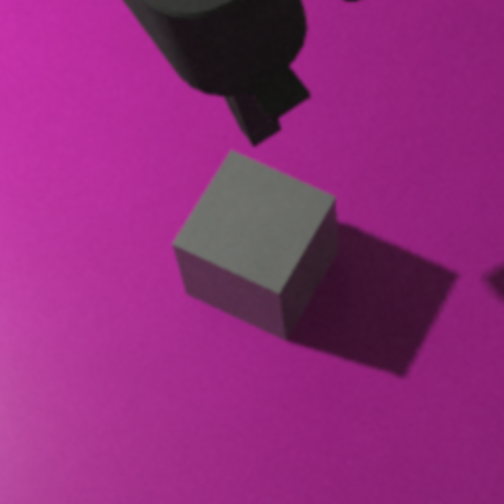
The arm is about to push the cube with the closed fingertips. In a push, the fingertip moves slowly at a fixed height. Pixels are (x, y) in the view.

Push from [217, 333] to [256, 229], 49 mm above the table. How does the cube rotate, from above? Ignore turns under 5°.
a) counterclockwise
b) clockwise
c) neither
c

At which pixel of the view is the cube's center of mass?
[259, 247]

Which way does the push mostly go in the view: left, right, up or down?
up
